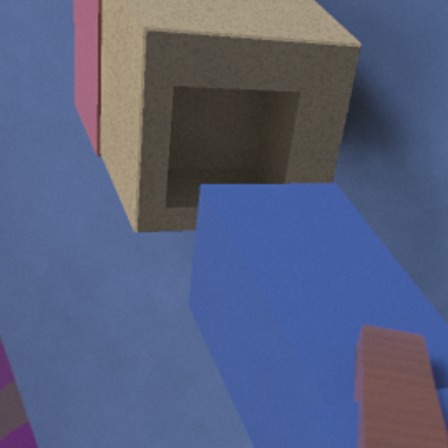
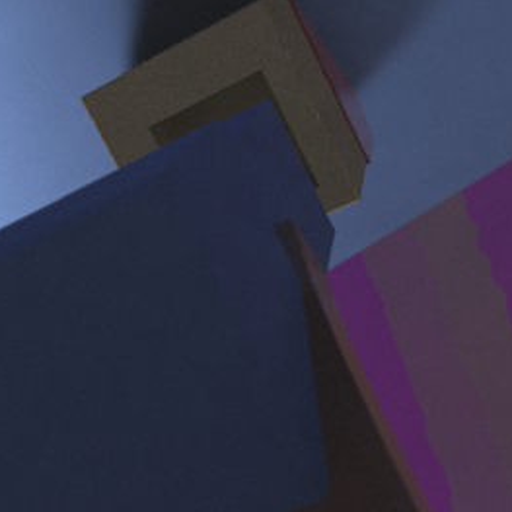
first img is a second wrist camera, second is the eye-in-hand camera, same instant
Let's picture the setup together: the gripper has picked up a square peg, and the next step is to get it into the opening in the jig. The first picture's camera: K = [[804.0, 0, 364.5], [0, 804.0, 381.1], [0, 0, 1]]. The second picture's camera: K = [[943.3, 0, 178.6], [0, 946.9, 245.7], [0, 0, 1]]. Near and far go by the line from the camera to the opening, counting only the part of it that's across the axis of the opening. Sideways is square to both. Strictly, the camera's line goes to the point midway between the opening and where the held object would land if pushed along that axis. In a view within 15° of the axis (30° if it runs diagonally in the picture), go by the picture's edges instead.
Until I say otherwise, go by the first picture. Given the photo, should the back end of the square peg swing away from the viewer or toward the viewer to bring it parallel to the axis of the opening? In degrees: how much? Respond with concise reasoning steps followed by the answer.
Tip at (261, 245)
50 mm back along its center line: (341, 378)
If it were straight, that would be at (341, 377)
The difference has a component of 0.8 px away from the viewer
At about 3.21 px/mm, that's 0.8 / 3.21 = 0.2 mm
Its back end leans asin(0.2 / 50) = 0° that way
=> 0°
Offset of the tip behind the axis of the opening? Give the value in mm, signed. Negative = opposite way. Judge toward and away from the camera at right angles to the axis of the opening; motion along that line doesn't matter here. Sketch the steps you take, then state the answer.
The first picture: tip at (261, 245), opening at (231, 150)
The second picture: tip at (236, 196), opening at (233, 156)
Let g be the gap along the axis, d the offset away from the first picture's camera, and s the offset to the right in the first picture
s ≈ -6.8 mm
In the first picture it looks 22.0 mm out along the axis: 0.53 g + 0.85 d + 0.02 s = 22.0
In the second picture it looks 6.5 mm out along the axis: 0.26 g - 0.95 d + 0.18 s = 6.5
Solving: g = 38.1 mm, d = 2.3 mm
=> +2.3
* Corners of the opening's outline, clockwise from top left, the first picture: (173, 85), (300, 92), (281, 205), (165, 207)
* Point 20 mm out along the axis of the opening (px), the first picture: (255, 186)
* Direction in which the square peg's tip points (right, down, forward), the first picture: [-0.41, -0.65, 0.64]
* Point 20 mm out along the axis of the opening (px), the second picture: (219, 173)
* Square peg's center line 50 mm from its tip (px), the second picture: (192, 265)
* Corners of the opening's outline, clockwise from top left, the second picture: (148, 127), (261, 69), (319, 186), (206, 238)
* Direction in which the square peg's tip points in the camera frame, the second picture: [0.21, -0.29, 0.93]
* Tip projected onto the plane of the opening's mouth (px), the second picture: (259, 160)
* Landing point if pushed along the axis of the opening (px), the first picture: (215, 170)
